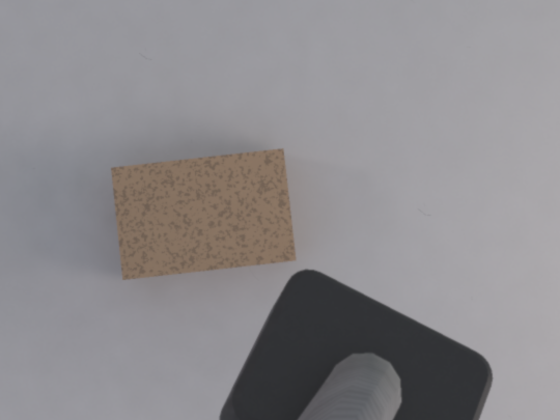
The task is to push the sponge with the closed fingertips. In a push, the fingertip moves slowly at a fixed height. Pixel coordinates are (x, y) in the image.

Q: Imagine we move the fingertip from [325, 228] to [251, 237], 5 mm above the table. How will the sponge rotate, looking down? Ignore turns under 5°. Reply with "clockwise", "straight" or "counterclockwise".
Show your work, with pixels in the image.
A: In the image, it goes mostly left.
The center of mass is at [205, 215].
The push's line passes below the center of mass.
Pushing left, below the center of mass, turns it clockwise.
Answer: clockwise
